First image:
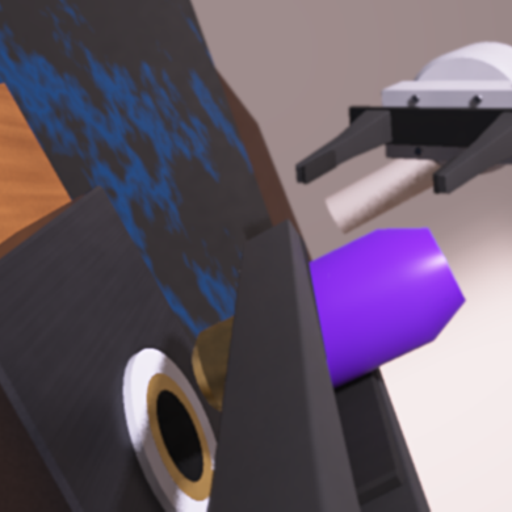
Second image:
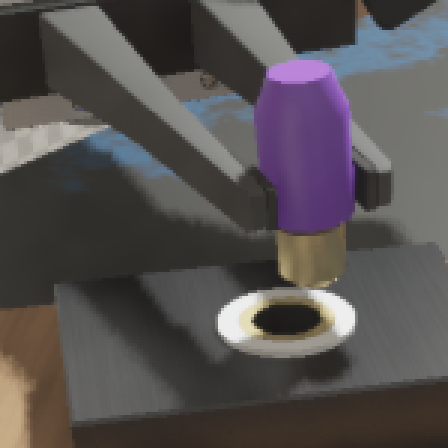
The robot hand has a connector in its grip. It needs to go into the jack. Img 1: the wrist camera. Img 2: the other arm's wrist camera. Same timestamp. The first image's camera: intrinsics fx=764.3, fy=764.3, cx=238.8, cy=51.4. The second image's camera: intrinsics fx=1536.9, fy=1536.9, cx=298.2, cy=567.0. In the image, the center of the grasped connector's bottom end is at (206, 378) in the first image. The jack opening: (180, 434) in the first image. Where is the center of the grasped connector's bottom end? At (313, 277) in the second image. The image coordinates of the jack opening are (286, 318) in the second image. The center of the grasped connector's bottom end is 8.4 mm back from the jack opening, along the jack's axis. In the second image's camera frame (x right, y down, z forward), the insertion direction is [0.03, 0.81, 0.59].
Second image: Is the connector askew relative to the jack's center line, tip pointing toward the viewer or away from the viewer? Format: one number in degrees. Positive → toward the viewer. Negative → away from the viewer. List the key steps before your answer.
If it were straight, the connector would be seen about 64° from end-on
It's seen about 64° from end-on
Its rear end leans 64 - 64 = 0°
=> 0

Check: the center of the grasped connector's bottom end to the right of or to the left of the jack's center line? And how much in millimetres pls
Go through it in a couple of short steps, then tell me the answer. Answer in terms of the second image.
Tip at (313, 277), jack at (286, 318)
Gap along the axis ≈ 8.4 mm
Pushed straight in, it lands at (315, 315)
Its miss has a component of 28.7 px to the right
Scale that way ≈ 4.93 px/mm
Offset = 28.7 / 4.93 = 5.8 mm
=> right, 5.8 mm

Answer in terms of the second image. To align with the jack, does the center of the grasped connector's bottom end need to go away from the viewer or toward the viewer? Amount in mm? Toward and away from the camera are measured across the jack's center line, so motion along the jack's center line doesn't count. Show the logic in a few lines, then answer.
The second image: tip at (313, 277), jack at (286, 318)
The first image: tip at (206, 378), jack at (180, 434)
Let g be the gap along the axis, d the offset away from the second image's camera, and s the offset to the right in the second image
s ≈ 5.8 mm
In the second image it looks 8.0 mm out along the axis: 0.89 g + 0.45 d = 8.0
In the first image it looks 6.9 mm out along the axis: 0.92 g - 0.37 d - 0.08 s = 6.9
Solving: g = 8.4 mm, d = 1.1 mm
=> toward, 1.1 mm

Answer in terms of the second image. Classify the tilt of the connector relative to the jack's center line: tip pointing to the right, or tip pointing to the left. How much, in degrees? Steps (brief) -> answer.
Tip at (313, 277)
30 mm back along its center line: (303, 132)
If it were straight, that would be at (309, 130)
The difference has a component of 6.1 px to the left
At about 5.32 px/mm, that's 6.1 / 5.32 = 1.1 mm
Its rear end leans asin(1.1 / 30) = 2° that way, so its tip points to the right
=> right, 2 deg
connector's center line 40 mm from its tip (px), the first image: (437, 268)
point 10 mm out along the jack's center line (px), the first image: (234, 406)
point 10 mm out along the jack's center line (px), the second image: (284, 273)
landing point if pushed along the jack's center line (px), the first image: (161, 402)

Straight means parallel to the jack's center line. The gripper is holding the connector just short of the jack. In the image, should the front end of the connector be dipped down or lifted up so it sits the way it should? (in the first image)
down

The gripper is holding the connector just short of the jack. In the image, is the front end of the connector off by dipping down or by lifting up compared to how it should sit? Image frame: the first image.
up

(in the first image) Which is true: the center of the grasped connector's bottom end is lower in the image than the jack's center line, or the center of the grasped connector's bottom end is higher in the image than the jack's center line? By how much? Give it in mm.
higher, 5.5 mm

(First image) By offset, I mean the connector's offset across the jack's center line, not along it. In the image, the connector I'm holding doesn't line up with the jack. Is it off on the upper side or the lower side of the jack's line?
upper
